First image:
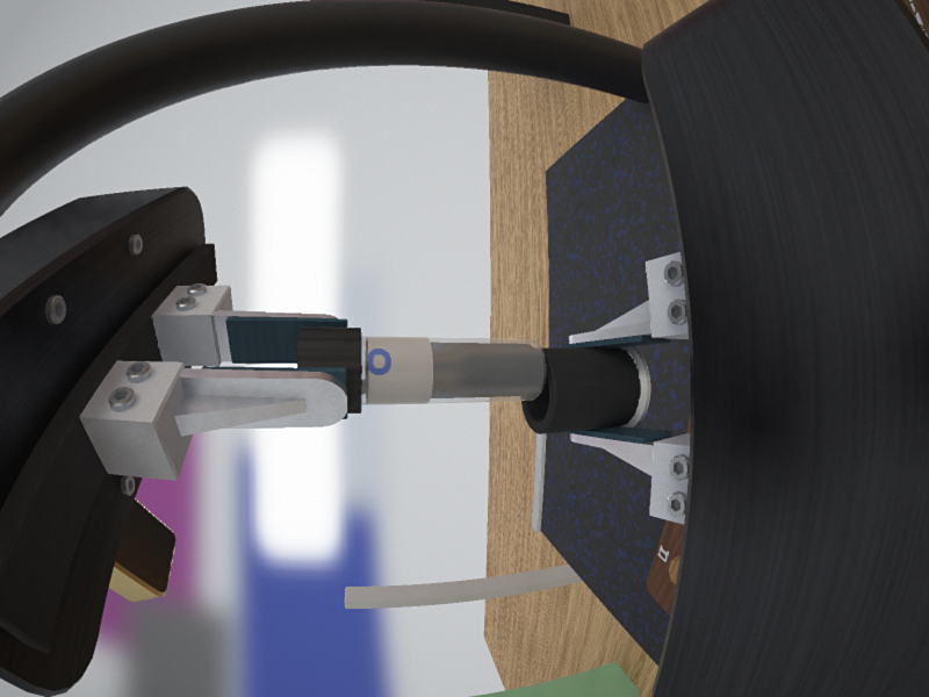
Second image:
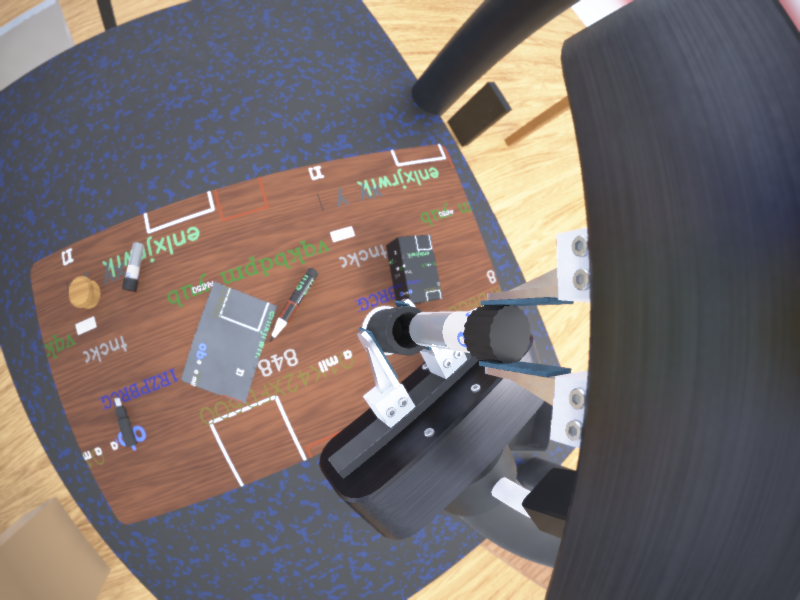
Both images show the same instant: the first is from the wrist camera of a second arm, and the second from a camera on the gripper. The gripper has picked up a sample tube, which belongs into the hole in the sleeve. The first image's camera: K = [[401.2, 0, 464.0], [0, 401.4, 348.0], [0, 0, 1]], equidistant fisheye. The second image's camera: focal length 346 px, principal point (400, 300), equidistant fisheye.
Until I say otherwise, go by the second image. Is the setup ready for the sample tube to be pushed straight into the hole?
Not yet. Tilt the sample tube's back end 2° up in the image and 2° closer to the camera, pivoting on its leading end. Move the sample tube 0.08 cm down in the image and 0.60 cm closer to the camera. Then slide it straight in.
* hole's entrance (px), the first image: (535, 391)
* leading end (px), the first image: (533, 369)
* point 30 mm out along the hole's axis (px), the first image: (416, 394)
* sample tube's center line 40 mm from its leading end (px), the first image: (365, 370)
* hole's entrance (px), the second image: (409, 330)
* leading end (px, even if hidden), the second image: (423, 328)
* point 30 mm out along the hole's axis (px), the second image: (445, 330)
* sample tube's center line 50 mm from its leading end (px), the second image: (502, 334)
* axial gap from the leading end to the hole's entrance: 0.17 cm
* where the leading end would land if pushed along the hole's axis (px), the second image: (421, 328)
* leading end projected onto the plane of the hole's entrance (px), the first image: (539, 369)
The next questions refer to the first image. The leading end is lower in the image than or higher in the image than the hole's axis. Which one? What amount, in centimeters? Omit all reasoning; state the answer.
higher, 0.54 cm
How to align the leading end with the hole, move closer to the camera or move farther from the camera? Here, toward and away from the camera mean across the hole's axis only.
farther
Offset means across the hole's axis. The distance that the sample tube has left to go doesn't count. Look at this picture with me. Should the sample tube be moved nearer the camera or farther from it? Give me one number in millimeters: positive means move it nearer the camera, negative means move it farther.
-2.9 mm
